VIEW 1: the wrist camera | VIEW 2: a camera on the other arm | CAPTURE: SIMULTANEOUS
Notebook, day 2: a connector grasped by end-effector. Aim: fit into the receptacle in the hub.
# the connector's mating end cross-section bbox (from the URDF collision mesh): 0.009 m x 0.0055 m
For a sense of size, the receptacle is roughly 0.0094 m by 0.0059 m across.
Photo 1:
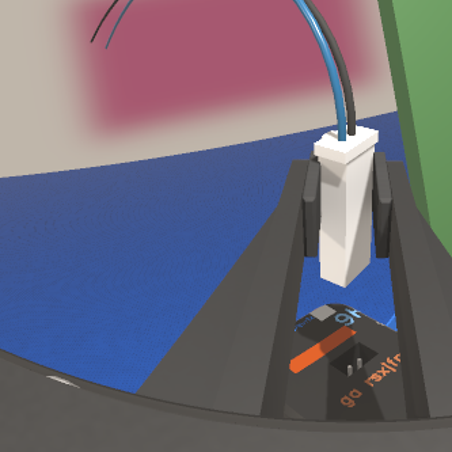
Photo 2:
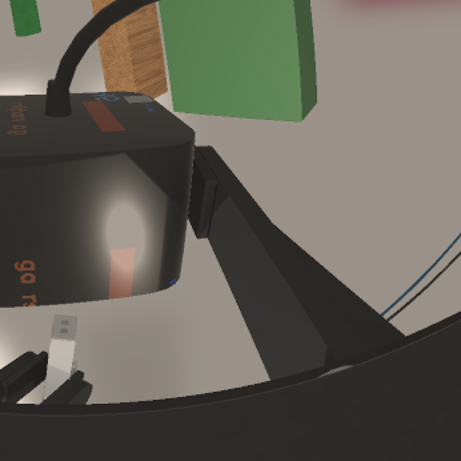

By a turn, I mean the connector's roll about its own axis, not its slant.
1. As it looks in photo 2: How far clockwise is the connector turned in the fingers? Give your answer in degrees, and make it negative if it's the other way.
-32

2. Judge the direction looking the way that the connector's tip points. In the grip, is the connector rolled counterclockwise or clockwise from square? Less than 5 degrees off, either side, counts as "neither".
Clockwise

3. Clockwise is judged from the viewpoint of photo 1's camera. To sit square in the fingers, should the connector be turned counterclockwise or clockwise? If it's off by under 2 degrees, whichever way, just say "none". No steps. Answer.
Counterclockwise

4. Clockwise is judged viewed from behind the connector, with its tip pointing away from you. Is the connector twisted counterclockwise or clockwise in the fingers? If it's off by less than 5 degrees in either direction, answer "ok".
Clockwise
